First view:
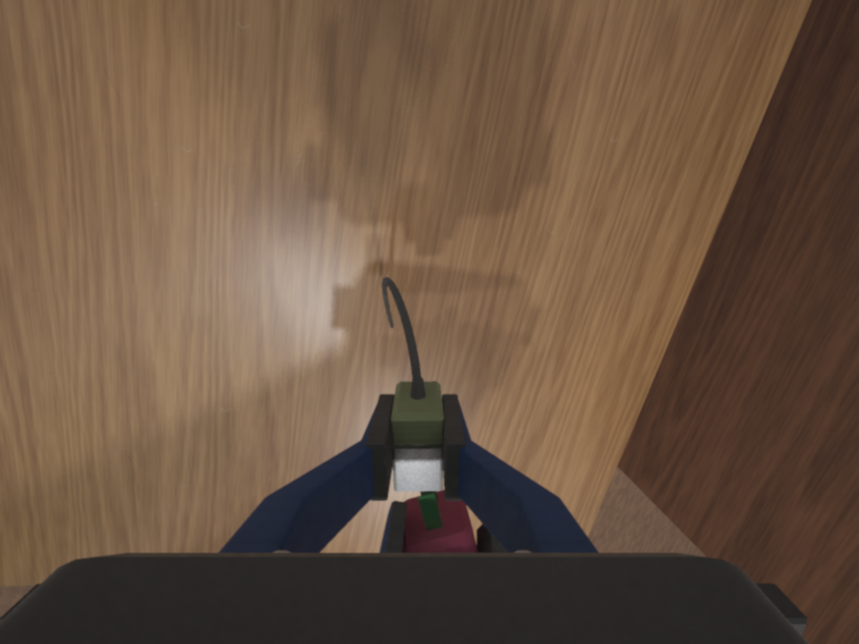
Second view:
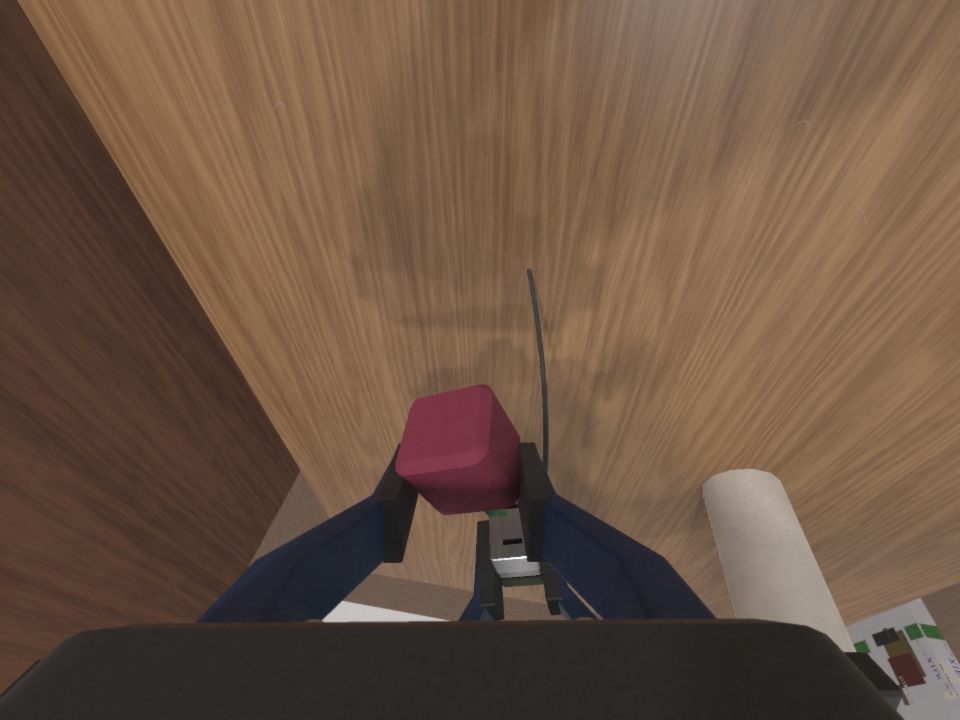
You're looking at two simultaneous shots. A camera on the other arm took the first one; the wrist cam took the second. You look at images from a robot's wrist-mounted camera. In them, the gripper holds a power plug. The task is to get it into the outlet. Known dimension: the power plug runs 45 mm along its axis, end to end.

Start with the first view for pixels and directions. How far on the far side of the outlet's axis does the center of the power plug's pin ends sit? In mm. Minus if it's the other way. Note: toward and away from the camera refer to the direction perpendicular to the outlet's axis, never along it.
4.3
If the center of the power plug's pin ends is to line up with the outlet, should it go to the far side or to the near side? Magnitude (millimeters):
4.3 mm to the near side
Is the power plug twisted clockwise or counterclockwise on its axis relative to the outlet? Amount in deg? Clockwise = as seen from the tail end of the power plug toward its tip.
6° clockwise
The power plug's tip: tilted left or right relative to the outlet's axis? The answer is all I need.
left
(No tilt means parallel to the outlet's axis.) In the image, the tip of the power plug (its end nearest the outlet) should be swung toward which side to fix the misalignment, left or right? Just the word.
right
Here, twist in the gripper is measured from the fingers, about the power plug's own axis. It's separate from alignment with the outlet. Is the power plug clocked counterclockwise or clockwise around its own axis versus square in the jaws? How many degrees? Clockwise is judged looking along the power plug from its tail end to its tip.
6° clockwise
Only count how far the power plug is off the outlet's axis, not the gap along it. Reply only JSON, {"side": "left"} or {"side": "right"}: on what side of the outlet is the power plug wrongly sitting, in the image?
{"side": "right"}
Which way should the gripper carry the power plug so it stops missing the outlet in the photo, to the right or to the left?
It should carry it to the left.
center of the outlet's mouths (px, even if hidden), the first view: (418, 466)
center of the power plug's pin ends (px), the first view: (424, 482)
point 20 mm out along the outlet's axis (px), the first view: (419, 510)
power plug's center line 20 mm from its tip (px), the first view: (434, 522)
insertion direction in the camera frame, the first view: [0.00, -0.95, -0.30]
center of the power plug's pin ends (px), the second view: (499, 497)
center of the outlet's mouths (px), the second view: (511, 523)
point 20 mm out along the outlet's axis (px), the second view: (502, 495)
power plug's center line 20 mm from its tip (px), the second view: (476, 467)
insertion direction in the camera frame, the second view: [0.20, 0.72, 0.66]
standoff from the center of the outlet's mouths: 11.1 mm
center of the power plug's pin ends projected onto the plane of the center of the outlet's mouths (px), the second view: (504, 512)
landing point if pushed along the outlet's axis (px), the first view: (424, 458)
